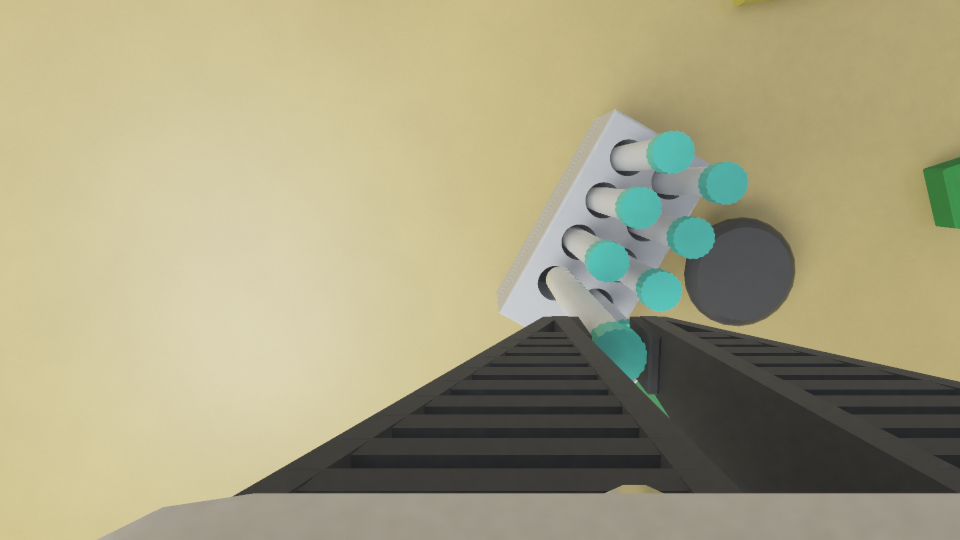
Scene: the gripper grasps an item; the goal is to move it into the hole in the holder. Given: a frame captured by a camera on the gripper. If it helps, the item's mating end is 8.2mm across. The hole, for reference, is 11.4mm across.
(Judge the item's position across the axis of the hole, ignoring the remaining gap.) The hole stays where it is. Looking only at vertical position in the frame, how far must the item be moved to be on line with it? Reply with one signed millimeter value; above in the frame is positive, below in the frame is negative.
-2.7 mm
